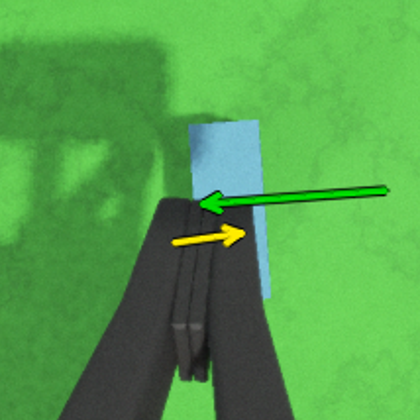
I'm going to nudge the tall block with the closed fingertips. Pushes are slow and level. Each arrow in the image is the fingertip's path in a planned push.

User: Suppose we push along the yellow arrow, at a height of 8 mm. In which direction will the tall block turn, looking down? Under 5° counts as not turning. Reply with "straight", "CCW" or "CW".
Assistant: CCW
